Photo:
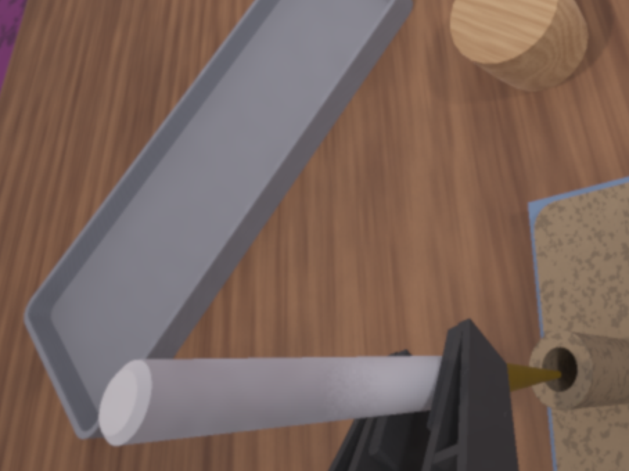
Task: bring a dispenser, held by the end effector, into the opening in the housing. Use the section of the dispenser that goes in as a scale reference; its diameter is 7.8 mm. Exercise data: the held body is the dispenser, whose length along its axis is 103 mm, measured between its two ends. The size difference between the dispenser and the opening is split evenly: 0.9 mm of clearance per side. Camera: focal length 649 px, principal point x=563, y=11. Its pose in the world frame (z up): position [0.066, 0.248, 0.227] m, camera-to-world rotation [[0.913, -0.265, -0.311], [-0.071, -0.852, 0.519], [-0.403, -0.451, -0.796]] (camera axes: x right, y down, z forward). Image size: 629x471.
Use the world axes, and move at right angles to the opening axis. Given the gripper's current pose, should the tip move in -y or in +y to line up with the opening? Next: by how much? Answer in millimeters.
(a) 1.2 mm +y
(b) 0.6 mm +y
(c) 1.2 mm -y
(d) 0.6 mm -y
a

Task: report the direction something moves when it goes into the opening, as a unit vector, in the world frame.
[0.00, 0.00, -1.00]

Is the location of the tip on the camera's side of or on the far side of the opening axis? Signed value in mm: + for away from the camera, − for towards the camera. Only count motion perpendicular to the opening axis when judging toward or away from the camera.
-0.5

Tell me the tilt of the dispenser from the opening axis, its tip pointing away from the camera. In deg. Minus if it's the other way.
-4.9

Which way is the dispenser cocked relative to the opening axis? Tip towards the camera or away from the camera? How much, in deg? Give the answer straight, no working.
4.9° towards

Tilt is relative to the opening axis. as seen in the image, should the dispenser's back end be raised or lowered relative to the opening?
it should be raised.

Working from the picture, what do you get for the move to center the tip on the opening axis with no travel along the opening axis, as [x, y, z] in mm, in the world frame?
[-0.4, 1.2, 0.0]

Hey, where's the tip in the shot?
x=558, y=374

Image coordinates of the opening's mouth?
x=559, y=369

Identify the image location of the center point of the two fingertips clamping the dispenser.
x=446, y=360

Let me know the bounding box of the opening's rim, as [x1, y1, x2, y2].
[541, 346, 577, 392]

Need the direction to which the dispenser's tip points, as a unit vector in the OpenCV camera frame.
[0.48, 0.41, 0.78]

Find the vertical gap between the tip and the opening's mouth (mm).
1.8

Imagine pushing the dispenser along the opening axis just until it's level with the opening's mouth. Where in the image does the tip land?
x=561, y=374
